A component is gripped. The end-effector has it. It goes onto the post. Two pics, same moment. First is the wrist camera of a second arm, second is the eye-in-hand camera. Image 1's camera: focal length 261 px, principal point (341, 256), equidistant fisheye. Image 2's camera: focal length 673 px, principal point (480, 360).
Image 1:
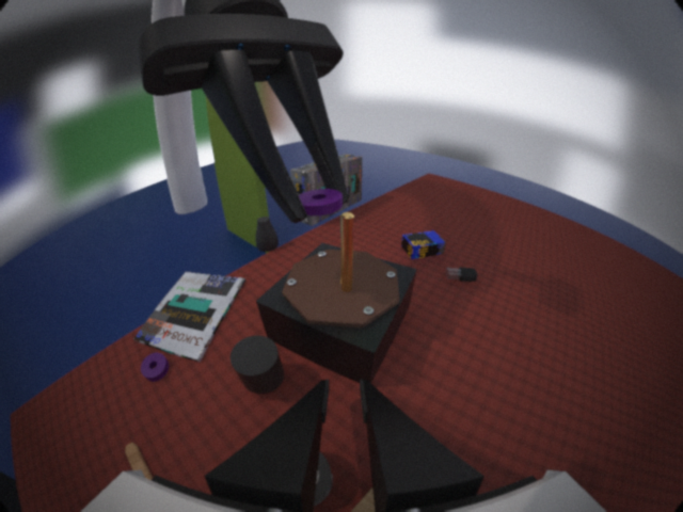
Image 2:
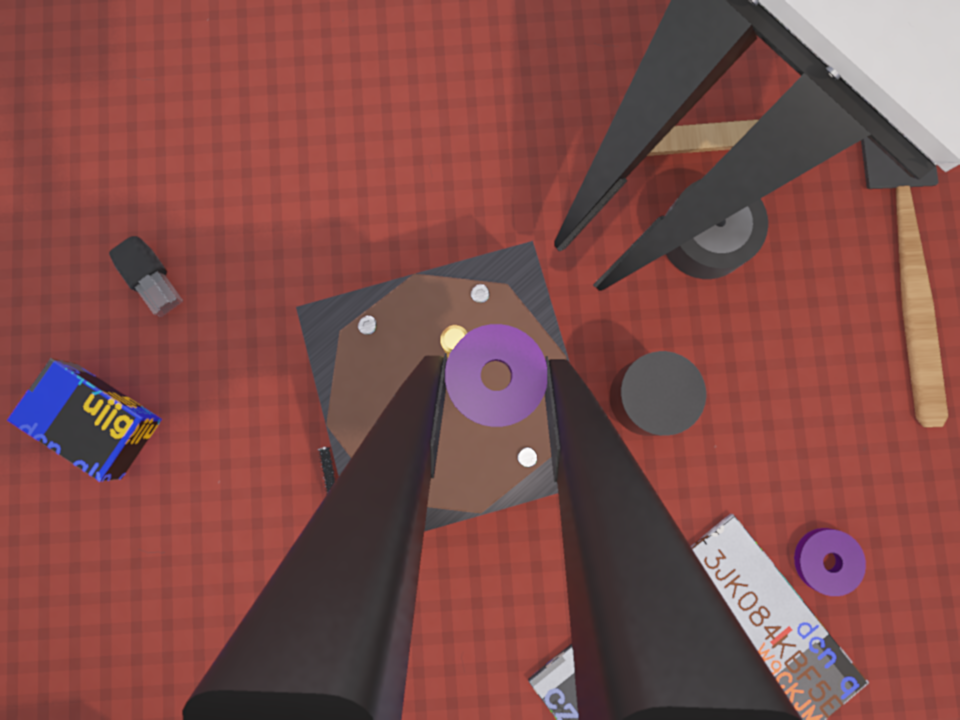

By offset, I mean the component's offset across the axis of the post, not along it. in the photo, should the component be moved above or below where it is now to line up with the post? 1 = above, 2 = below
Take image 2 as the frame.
1
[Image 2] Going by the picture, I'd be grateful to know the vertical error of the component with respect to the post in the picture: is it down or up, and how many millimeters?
Down, 11 mm
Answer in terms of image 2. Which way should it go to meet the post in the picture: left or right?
Left
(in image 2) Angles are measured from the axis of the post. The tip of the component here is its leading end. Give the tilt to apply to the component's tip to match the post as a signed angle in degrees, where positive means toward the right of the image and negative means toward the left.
+3°
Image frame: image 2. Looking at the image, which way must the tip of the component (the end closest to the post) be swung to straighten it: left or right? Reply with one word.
right
